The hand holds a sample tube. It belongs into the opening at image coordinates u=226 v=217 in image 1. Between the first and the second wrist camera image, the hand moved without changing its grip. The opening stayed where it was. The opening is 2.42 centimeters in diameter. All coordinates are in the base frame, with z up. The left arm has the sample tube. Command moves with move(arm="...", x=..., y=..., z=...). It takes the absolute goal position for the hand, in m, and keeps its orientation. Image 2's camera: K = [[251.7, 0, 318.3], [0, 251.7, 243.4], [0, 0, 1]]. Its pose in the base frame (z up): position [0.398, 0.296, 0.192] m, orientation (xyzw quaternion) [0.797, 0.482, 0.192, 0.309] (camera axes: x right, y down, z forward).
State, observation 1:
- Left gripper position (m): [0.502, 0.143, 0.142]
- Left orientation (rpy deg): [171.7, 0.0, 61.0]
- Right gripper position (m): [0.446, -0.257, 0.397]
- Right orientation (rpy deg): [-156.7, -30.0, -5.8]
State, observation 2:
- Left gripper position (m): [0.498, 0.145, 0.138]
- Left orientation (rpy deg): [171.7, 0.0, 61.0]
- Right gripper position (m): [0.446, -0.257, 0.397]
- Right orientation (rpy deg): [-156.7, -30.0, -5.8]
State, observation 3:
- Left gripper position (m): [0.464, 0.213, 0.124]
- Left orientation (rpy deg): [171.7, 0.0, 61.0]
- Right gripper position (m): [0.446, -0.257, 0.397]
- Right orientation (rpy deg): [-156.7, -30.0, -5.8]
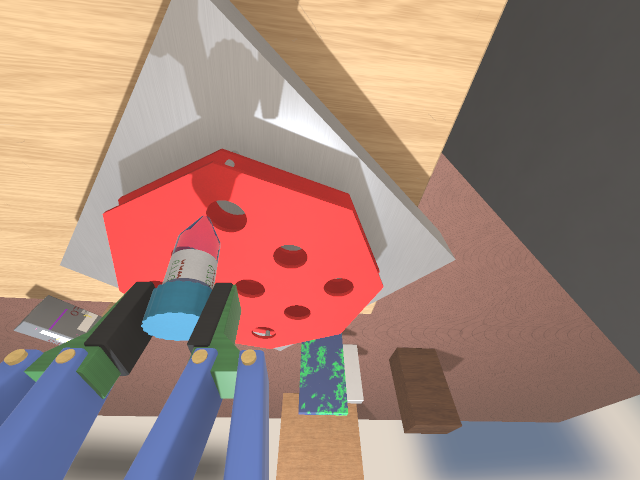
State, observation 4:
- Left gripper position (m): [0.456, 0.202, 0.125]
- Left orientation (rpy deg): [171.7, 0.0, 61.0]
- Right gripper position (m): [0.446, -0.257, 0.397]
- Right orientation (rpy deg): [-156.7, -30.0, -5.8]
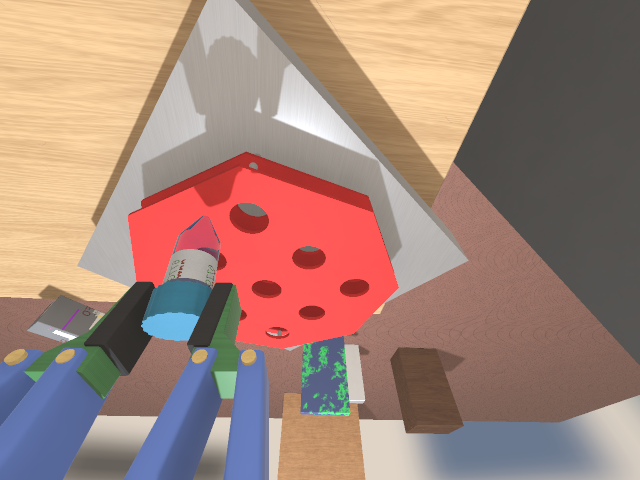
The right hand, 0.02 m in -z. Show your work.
Now at [0.446, -0.257, 0.397]
Move by [0.000, 0.000, -0.020]
x: 0.446 + 0.000 = 0.446
y: -0.257 + 0.000 = -0.257
z: 0.397 - 0.020 = 0.377
Answer: move(arm="right", x=0.446, y=-0.257, z=0.377)
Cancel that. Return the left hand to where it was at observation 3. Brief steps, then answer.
Now at [0.456, 0.202, 0.125]
Move by [0.008, 0.011, -0.001]
x: 0.456 + 0.008 = 0.464
y: 0.202 + 0.011 = 0.213
z: 0.125 - 0.001 = 0.124
Answer: move(arm="left", x=0.464, y=0.213, z=0.124)
